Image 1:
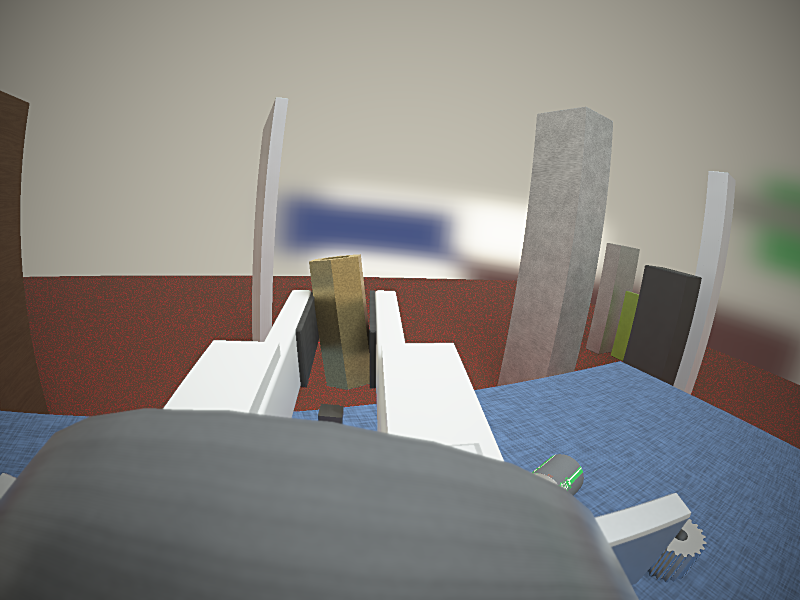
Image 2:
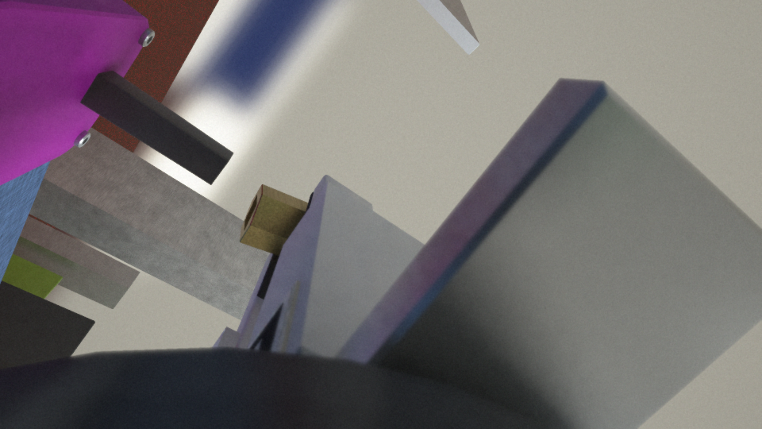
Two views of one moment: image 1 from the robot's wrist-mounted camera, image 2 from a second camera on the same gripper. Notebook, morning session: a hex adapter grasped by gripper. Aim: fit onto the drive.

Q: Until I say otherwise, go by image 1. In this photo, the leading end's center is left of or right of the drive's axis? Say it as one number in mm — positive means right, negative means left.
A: 7.3
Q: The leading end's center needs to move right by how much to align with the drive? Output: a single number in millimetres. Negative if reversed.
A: -7.3
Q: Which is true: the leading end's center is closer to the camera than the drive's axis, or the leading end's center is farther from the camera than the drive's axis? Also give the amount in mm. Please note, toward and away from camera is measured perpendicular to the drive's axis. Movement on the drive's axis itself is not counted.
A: 0.0 mm
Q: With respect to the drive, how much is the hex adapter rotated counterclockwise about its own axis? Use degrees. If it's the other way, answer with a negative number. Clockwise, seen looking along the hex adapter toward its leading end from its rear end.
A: -3
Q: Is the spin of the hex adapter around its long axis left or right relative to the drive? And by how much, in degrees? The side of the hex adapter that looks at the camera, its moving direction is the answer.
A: 3° left
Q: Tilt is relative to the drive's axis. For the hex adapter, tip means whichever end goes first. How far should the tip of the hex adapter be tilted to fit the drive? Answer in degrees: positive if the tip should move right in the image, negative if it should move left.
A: -11°
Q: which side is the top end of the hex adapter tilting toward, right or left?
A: left
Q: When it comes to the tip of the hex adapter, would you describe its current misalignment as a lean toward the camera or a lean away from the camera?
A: Toward
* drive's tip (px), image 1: x=331, y=410
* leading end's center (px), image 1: x=351, y=379
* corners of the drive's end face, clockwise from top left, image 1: x=320, y=403, x=343, y=405, x=342, y=417, x=317, y=415
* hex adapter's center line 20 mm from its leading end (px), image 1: x=344, y=329
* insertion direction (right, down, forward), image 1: [-0.10, 0.97, 0.23]
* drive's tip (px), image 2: x=222, y=168
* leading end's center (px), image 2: x=250, y=212
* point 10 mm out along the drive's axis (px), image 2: x=251, y=187
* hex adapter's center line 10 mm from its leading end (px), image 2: x=280, y=223
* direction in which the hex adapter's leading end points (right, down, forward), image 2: [-0.84, -0.36, -0.40]
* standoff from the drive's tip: 14.4 mm
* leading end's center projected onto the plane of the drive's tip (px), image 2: x=209, y=186
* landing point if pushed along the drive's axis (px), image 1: x=349, y=411
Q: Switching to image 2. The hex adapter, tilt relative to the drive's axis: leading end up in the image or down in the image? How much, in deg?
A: 12° down
